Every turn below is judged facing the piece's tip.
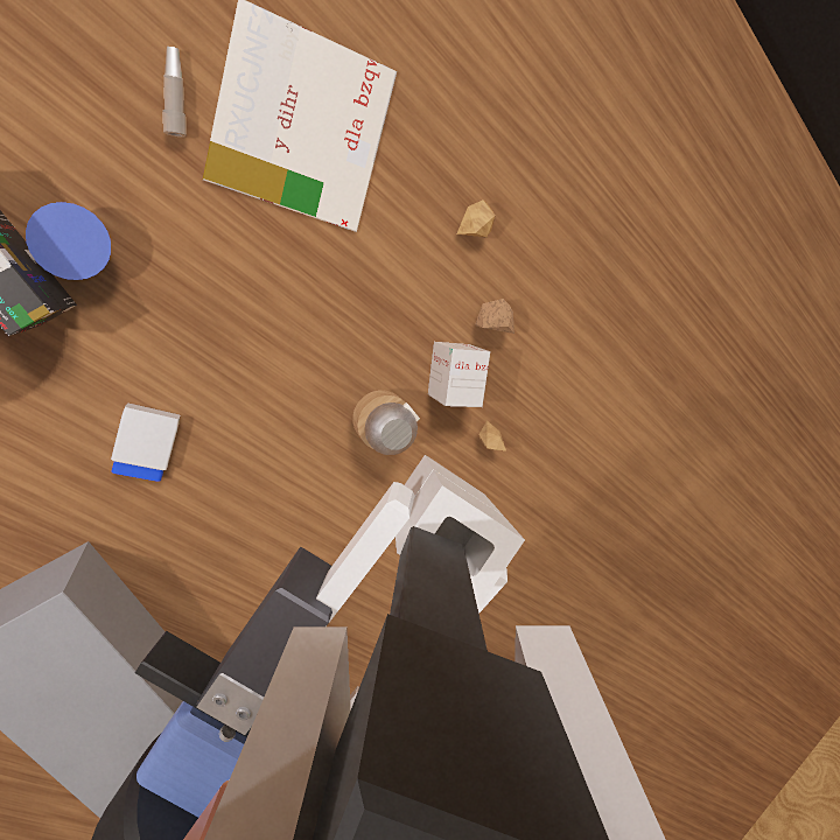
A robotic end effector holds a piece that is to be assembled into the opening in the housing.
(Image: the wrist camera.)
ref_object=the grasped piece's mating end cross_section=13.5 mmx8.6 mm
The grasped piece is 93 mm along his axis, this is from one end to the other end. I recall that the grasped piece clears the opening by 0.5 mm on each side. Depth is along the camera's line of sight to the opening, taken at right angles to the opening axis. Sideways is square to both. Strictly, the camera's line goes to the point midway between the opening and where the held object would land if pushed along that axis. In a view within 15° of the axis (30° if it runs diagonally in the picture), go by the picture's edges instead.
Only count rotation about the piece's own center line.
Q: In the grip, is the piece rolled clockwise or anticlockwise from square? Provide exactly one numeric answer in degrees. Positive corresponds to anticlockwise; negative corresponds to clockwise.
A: 21.4

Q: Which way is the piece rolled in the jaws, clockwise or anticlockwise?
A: Anticlockwise
